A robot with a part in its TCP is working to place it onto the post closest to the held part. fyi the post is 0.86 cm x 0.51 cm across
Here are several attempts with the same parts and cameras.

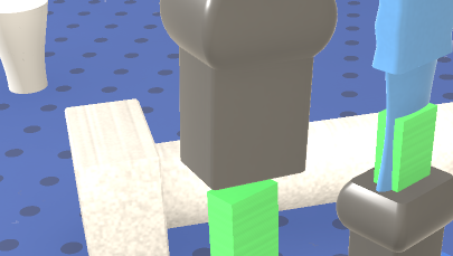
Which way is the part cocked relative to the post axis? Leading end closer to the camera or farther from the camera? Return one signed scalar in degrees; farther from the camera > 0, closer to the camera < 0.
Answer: -3

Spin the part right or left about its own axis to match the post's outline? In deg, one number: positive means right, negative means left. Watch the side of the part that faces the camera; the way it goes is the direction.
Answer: +15

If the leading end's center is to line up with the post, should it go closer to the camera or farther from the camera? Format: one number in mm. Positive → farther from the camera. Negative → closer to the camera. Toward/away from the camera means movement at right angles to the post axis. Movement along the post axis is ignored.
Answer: 0.0

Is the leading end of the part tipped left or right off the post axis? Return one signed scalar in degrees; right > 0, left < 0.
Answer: -3

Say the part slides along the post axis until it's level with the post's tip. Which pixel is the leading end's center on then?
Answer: [242, 187]

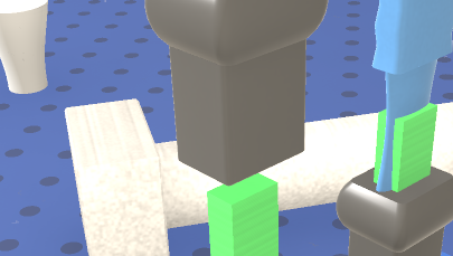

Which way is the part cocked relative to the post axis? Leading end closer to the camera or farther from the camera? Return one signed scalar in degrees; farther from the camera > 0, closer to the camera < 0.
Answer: 0

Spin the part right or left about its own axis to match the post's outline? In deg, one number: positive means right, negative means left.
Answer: 0

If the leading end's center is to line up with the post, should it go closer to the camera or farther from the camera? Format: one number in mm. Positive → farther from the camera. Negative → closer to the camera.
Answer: 0.0

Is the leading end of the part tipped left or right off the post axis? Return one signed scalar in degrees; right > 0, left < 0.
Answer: 0

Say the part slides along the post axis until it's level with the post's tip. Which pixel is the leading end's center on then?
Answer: [242, 187]

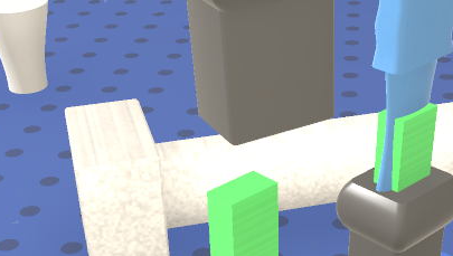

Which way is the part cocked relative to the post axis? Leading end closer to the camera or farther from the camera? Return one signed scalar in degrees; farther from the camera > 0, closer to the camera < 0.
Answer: +1

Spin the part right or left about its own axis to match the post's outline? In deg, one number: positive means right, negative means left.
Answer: +16

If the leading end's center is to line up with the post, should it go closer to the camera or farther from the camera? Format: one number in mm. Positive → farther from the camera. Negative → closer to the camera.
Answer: +4.5

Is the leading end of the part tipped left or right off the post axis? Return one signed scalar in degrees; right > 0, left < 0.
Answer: +2

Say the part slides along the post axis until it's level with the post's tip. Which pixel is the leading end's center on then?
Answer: [266, 202]

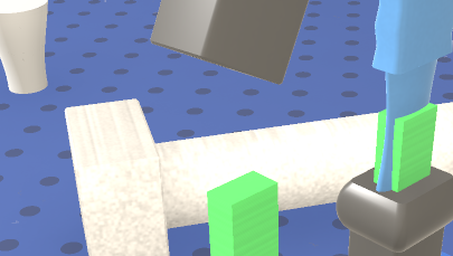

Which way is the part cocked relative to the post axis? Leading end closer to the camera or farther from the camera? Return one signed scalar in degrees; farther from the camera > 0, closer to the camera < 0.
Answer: -21

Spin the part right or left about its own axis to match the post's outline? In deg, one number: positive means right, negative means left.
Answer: +1

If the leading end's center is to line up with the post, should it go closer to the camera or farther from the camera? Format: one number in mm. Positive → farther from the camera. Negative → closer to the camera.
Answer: +2.3

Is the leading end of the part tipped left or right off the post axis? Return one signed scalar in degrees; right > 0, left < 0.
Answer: -20

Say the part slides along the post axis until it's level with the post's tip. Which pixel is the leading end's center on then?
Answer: [222, 196]

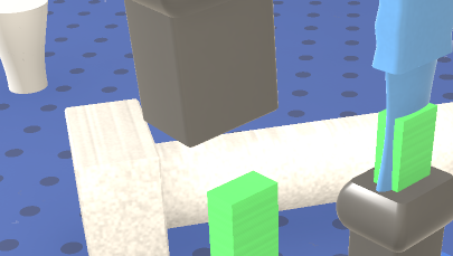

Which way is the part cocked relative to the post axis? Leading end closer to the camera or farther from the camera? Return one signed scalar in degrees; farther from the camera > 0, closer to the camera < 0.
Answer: +3

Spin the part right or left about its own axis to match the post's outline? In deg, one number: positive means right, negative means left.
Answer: +4

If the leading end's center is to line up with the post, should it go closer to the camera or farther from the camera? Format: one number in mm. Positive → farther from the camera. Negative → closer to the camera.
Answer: +3.2

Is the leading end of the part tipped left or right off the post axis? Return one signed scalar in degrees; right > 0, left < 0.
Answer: +3

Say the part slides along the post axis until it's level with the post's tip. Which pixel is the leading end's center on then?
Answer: [215, 199]

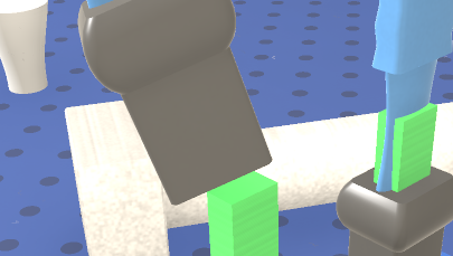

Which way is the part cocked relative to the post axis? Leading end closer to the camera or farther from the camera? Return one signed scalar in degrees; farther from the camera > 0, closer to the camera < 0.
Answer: -3

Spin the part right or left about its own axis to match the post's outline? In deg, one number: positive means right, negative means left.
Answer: +28

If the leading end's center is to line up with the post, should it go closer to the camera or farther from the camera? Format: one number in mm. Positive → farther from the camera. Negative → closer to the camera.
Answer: +2.4

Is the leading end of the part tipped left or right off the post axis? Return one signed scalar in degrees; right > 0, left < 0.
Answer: +18

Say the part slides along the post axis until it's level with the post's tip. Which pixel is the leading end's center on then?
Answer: [217, 196]

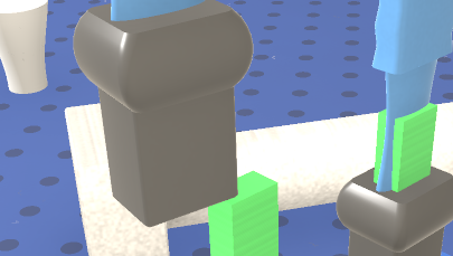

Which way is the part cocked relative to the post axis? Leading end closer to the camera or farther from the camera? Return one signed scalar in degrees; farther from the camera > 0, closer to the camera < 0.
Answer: 0

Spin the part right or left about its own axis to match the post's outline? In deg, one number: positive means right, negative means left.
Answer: +9

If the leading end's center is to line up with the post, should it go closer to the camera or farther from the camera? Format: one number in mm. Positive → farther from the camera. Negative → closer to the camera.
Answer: +1.8

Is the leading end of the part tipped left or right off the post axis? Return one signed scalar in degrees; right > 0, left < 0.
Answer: 0

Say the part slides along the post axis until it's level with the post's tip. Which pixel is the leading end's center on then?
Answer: [175, 197]

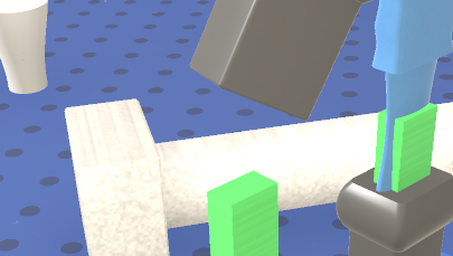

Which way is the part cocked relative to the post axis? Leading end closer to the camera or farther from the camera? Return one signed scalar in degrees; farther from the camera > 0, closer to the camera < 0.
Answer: -17

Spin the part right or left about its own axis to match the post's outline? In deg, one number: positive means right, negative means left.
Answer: +18

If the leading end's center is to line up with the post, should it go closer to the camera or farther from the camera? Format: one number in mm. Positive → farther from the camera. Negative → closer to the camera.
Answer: -1.8

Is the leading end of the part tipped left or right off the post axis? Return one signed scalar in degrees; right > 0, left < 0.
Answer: -26

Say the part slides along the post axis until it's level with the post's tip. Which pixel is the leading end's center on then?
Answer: [250, 180]
